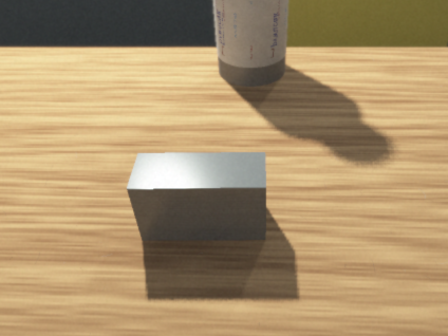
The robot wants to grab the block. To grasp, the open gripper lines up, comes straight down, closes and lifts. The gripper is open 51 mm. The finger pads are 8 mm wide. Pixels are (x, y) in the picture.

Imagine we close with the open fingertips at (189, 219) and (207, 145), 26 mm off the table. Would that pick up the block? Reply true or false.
true
